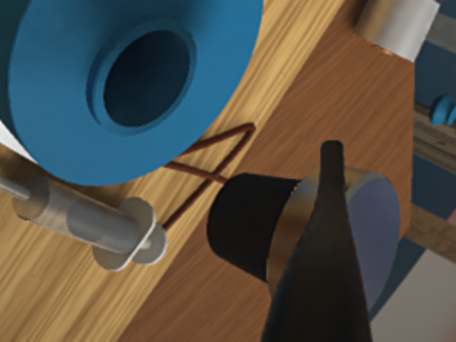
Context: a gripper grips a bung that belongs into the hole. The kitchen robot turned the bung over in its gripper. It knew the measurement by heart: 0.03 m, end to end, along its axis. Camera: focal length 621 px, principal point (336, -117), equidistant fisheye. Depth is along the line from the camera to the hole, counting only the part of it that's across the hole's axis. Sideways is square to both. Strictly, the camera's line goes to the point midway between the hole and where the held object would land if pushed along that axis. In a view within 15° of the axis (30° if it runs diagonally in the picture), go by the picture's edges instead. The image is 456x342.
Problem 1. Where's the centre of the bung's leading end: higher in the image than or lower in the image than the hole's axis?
lower
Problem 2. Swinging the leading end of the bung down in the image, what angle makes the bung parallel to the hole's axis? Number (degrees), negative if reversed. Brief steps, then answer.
Leading end at (238, 216)
30 mm back along its center line: (362, 254)
If it were straight, that would be at (352, 292)
The difference has a component of 38.7 px up in the image
At about 5.04 px/mm, that's 38.7 / 5.04 = 7.7 mm
Its back end leans asin(7.7 / 30) = 15° that way, so its leading end points down in the image
=> -15
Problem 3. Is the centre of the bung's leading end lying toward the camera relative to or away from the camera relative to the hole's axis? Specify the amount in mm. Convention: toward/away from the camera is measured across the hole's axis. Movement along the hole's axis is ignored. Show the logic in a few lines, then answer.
Leading end at (238, 216), hole at (148, 80)
Gap along the axis ≈ 26.4 mm
Pushed straight in, it lands at (158, 155)
Its miss has a component of 53.7 px away from the camera
Scale that way ≈ 2.74 px/mm
Offset = 53.7 / 2.74 = 19.6 mm
=> away, 19.6 mm
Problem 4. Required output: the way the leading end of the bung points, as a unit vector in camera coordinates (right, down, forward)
[-0.86, 0.03, 0.51]
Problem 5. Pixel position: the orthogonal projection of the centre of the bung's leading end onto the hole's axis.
(235, 141)
